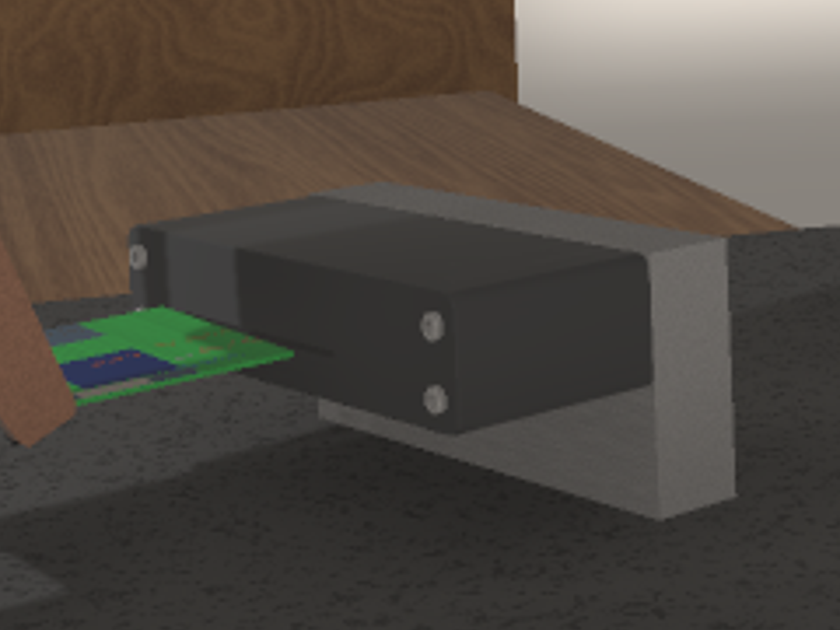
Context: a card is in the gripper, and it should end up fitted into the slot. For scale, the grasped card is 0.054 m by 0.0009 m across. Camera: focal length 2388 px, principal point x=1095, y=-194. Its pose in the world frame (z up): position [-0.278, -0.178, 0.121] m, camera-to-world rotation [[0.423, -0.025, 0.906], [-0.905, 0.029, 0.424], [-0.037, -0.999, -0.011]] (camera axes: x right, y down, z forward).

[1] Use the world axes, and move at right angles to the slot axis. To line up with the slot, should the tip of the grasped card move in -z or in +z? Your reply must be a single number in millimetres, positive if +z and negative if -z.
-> -2

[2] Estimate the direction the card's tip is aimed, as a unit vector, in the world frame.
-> [0.93, -0.37, 0.03]

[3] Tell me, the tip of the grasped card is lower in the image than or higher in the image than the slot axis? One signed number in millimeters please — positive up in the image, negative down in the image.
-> 2

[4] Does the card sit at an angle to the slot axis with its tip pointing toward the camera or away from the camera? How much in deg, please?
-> toward, 4°

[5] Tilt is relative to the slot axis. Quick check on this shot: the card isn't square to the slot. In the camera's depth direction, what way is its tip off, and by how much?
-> Toward the camera, 4°

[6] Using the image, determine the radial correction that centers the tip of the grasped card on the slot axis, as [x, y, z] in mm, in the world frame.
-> [0.0, 0.0, -1.6]

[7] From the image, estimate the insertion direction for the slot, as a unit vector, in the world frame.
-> [0.95, -0.31, 0.00]

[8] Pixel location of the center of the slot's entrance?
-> x=253, y=333

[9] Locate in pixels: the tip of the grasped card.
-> x=226, y=330

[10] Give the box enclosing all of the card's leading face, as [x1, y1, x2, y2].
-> [166, 307, 291, 355]

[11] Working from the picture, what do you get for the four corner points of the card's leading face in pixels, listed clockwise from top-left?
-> x=166, y=307, x=290, y=349, x=291, y=355, x=166, y=312

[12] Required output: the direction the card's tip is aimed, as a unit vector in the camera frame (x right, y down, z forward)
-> [0.73, -0.06, 0.68]

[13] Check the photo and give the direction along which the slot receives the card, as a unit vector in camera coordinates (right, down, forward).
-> [0.68, -0.03, 0.73]

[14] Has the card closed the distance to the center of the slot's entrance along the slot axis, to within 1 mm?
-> no

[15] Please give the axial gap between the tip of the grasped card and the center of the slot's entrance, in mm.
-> 5 mm

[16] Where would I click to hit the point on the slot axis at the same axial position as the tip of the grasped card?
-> x=226, y=339
